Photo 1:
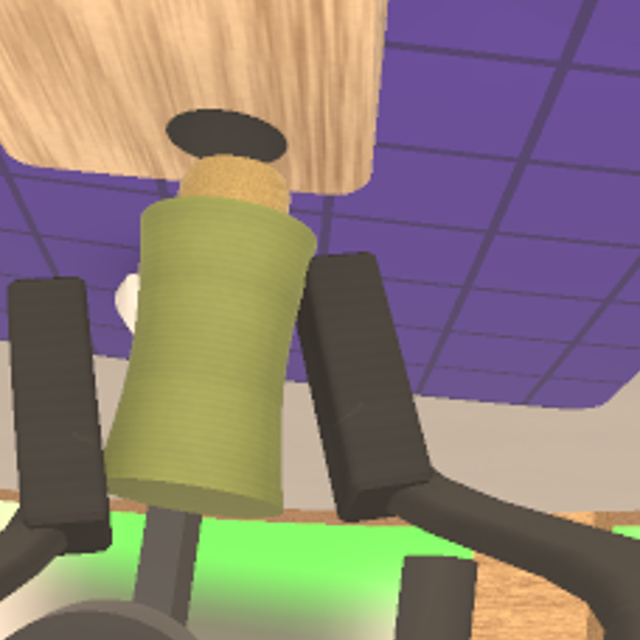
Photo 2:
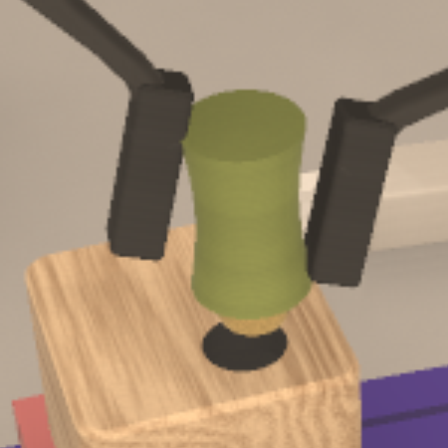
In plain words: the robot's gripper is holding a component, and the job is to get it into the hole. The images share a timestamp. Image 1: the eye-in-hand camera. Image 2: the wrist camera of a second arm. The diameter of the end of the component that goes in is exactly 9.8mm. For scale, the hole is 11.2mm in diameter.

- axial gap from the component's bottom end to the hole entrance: 3.9 mm
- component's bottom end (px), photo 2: (254, 314)

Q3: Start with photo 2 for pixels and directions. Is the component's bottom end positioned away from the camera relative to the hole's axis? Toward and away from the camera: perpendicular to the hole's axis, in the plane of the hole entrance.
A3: yes
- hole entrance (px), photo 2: (244, 343)
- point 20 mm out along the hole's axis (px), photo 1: (192, 348)
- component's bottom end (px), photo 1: (237, 176)
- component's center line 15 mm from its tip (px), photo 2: (247, 220)
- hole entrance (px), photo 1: (226, 138)
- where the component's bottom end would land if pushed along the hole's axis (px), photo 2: (255, 338)
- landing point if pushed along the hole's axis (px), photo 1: (243, 137)

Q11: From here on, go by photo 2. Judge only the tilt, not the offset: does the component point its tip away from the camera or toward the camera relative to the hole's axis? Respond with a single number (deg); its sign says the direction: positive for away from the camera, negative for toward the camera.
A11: 0.0
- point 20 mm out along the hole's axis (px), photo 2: (235, 218)
